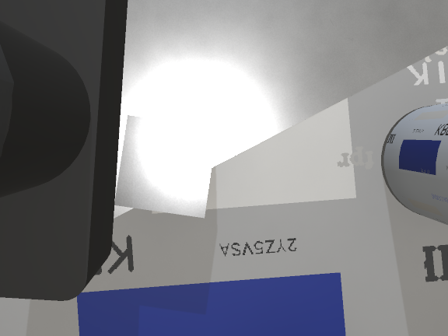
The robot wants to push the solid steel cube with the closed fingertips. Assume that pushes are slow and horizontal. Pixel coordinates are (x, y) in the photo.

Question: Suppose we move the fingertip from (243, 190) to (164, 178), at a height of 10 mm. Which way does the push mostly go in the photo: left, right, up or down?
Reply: left

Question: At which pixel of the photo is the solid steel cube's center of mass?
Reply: (169, 163)

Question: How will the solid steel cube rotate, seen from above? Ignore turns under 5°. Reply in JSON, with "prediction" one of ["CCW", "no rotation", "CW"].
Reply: {"prediction": "CW"}
